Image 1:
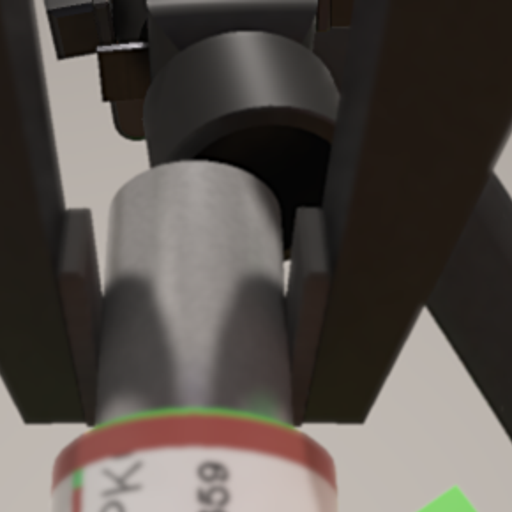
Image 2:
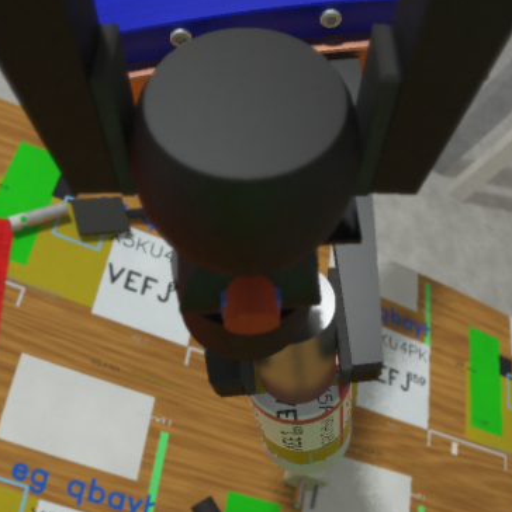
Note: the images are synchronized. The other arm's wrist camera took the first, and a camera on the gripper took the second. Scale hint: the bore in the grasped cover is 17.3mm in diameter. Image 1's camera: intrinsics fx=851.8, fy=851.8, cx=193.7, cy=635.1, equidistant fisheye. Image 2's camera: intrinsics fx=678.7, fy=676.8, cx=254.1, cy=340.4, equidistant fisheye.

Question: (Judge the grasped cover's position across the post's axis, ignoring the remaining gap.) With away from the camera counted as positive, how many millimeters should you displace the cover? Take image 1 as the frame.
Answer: -2 mm
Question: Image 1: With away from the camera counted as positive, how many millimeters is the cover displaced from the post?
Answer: 2 mm
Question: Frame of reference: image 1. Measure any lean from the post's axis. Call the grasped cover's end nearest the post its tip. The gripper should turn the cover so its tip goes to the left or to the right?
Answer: So the tip goes to the left.
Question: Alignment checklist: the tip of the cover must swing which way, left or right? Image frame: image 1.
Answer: left
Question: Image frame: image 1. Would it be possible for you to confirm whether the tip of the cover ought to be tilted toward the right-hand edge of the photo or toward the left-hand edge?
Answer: It ought to be tilted toward the left-hand edge.
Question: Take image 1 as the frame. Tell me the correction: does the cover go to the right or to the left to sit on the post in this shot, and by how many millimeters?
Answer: To the left, 7 millimeters
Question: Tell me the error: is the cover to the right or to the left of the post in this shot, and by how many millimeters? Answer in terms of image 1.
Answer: To the right, 7 millimeters
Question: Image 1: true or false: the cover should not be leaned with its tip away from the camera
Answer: false
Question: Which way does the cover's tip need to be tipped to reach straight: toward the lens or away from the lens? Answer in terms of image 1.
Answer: Away from the lens, by 7°.
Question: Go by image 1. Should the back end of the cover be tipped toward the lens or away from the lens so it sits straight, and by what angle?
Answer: Toward the lens, 7°
